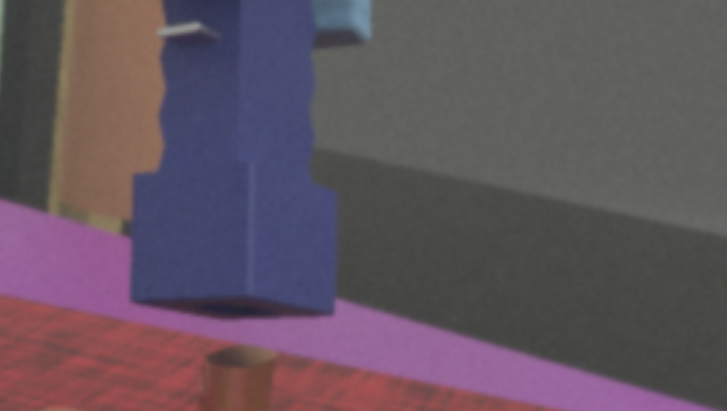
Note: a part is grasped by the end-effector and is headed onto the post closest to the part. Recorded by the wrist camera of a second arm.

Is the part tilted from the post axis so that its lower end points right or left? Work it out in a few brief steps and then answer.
Lower end at (234, 310)
30 mm back along its center line: (240, 46)
If it were straight, that would be at (268, 37)
The difference has a component of 28.2 px left
At about 9.13 px/mm, that's 28.2 / 9.13 = 3.1 mm
Its rear end leans asin(3.1 / 30) = 6° that way, so its lower end points right
=> Right
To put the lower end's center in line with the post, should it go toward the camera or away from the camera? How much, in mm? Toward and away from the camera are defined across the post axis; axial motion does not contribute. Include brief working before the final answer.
Lower end at (234, 310), post at (241, 355)
Gap along the axis ≈ 5.6 mm
Pushed straight on, it lands at (228, 357)
Its miss has a component of 2.9 px toward the camera
Scale that way ≈ 2.41 px/mm
Offset = 2.9 / 2.41 = 1.2 mm
=> Away, 1.2 mm
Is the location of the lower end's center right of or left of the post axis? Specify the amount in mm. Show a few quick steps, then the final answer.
Lower end at (234, 310), post at (241, 355)
Gap along the axis ≈ 5.6 mm
Pushed straight on, it lands at (228, 357)
Its miss has a component of 12.1 px left
Scale that way ≈ 8.83 px/mm
Offset = 12.1 / 8.83 = 1.4 mm
=> Left, 1.4 mm
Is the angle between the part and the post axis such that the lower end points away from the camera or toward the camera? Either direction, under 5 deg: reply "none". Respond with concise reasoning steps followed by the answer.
If it were straight, the part would be seen about 76° from end-on
It's seen about 96° from end-on
Its rear end leans 96 - 76 = 20° away from the camera, so its lower end points toward the camera
=> Toward
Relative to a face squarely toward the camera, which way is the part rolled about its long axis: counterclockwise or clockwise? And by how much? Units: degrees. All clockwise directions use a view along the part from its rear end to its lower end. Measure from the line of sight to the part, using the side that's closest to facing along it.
Clockwise, 30 deg
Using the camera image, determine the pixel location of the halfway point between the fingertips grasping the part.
(247, 5)
